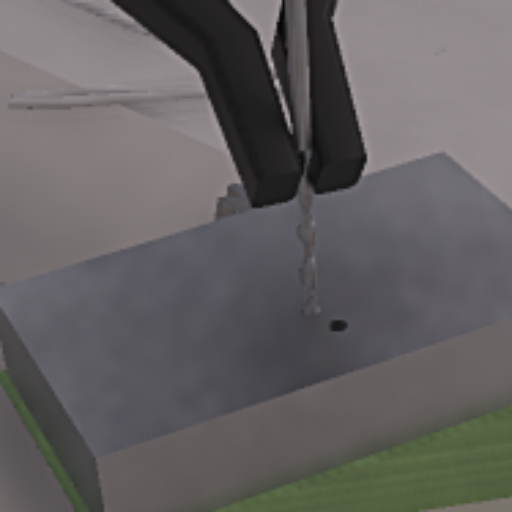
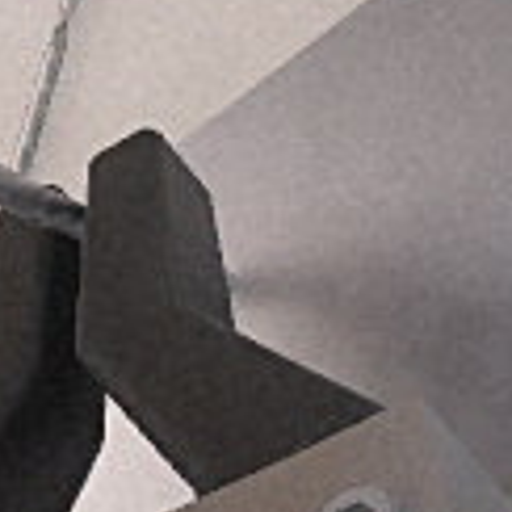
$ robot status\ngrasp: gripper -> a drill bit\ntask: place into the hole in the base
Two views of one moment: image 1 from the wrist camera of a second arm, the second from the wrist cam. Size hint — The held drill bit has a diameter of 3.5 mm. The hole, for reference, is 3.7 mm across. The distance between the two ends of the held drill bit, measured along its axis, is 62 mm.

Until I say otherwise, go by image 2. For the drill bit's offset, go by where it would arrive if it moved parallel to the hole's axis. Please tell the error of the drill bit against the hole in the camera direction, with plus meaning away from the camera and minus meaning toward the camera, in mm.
-7 mm
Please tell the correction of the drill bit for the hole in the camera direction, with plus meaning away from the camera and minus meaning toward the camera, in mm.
+7 mm
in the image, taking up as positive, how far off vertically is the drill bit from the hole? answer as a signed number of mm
-1 mm
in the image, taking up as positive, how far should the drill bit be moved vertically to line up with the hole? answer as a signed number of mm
+1 mm
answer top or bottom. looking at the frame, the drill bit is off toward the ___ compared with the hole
bottom
